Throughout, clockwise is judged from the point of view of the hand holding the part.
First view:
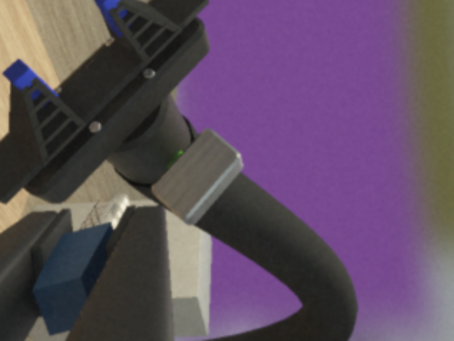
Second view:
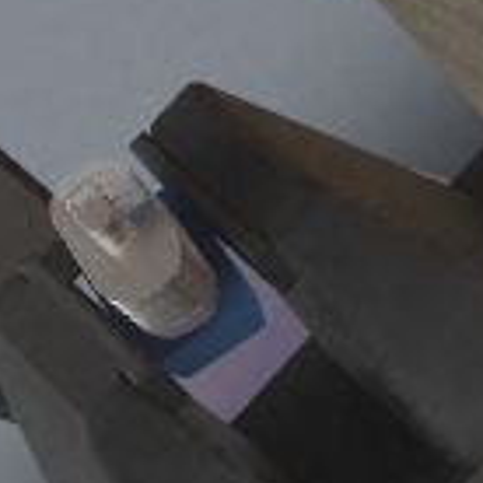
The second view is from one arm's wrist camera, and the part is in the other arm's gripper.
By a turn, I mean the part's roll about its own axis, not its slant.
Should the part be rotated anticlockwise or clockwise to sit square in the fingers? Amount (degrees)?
clockwise, 13°

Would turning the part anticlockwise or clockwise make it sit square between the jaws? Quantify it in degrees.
clockwise, 13°

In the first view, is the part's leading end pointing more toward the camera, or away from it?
away

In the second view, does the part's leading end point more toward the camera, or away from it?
toward
